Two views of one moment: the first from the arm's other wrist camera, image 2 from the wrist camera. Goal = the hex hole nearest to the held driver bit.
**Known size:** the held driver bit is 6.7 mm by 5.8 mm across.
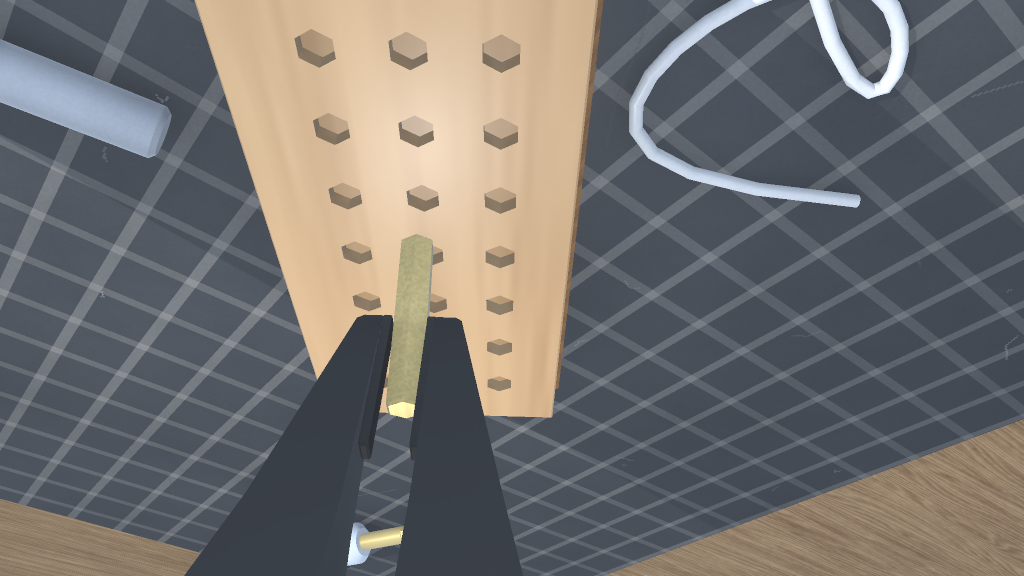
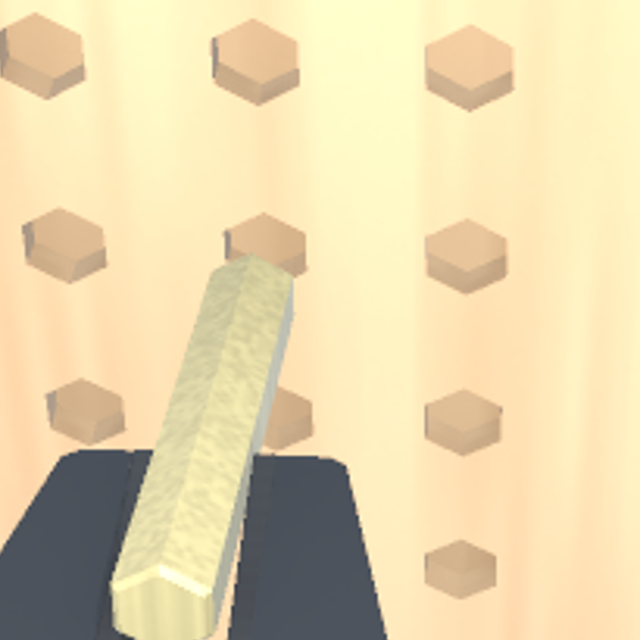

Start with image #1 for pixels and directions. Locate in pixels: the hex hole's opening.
(422, 198)
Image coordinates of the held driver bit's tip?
(417, 243)
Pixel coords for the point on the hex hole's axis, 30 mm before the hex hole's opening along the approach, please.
(405, 317)
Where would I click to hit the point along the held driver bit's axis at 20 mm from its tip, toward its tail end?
(410, 330)
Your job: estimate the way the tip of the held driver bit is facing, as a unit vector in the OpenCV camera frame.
[-0.01, -0.81, 0.59]
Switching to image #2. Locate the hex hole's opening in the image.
(265, 251)
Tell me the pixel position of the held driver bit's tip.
(254, 290)
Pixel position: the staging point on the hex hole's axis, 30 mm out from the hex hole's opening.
(218, 513)
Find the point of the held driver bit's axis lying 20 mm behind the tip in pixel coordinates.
(207, 454)
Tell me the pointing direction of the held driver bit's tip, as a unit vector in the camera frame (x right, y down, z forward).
[0.05, -0.56, 0.83]
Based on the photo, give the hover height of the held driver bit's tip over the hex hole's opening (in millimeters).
9
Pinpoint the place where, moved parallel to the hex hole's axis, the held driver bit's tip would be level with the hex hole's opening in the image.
(267, 217)
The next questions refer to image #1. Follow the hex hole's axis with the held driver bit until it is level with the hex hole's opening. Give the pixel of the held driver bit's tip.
(422, 210)
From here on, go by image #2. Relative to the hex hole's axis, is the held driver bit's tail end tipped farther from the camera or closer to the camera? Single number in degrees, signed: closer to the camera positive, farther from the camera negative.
+3
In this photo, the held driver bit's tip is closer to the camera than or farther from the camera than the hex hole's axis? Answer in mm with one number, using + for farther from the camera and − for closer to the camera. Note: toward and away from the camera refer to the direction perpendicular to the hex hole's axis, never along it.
-3
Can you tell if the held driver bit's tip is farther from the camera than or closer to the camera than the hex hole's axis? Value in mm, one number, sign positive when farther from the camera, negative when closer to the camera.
-3
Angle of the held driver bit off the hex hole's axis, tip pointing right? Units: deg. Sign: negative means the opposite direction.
+3
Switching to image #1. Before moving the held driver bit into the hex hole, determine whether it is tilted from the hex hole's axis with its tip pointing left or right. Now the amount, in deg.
3° left
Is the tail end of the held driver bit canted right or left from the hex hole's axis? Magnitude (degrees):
3° right
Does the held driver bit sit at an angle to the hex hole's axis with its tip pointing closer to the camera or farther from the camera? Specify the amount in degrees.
4° closer
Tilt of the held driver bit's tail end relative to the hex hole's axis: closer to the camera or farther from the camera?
farther
